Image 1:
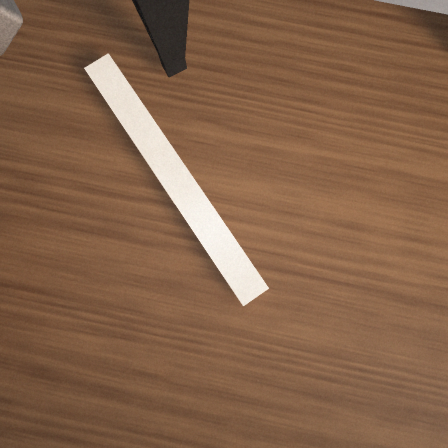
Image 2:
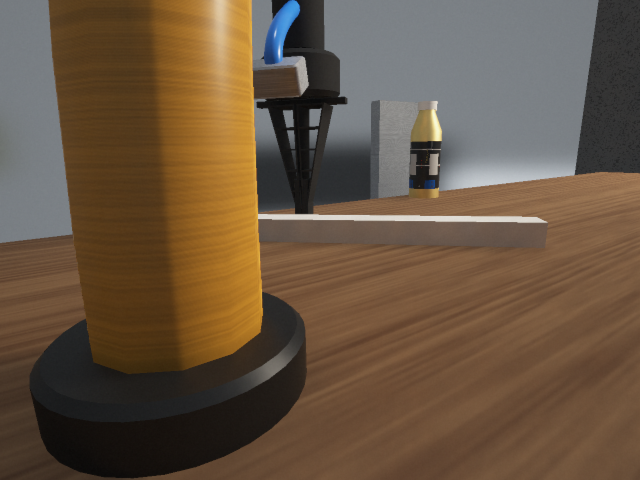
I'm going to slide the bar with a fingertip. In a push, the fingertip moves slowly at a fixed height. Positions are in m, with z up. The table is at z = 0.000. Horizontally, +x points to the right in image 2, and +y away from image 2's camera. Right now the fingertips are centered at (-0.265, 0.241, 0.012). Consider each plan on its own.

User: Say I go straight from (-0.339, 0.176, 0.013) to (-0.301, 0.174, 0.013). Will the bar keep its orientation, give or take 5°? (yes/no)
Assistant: yes

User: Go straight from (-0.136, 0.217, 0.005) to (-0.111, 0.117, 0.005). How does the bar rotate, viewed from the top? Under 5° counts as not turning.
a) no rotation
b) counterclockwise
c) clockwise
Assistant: c

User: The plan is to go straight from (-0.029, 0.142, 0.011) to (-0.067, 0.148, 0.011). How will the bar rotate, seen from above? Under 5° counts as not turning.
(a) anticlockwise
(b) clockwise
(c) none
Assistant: c
